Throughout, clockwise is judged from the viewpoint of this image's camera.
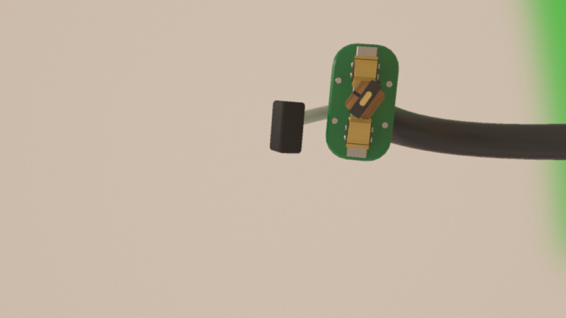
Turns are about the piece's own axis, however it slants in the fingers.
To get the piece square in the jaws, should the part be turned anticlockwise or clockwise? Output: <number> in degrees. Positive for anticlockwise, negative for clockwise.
30.4
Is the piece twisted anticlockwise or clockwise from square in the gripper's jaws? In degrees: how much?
30.4° clockwise
